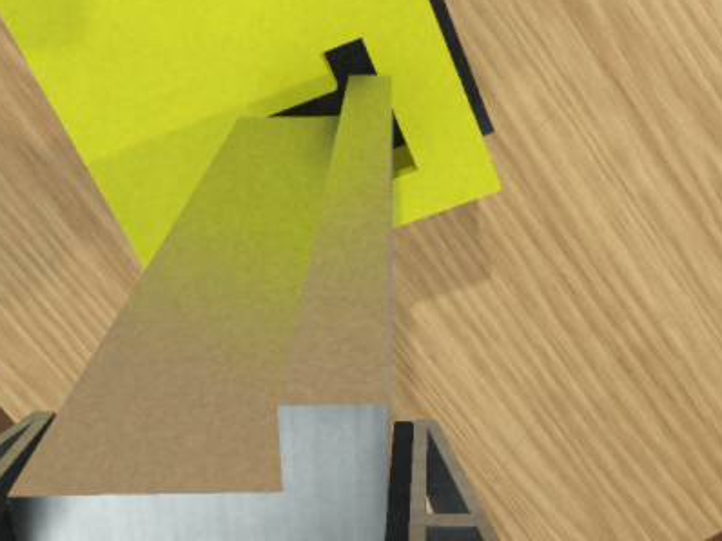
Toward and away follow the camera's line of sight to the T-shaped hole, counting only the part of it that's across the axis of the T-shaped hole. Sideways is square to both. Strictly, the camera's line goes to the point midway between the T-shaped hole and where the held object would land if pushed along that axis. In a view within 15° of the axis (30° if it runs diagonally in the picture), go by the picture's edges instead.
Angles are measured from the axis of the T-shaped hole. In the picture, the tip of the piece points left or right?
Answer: left

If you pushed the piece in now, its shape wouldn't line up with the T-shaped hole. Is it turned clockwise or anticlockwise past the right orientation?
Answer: It's turned clockwise past it.
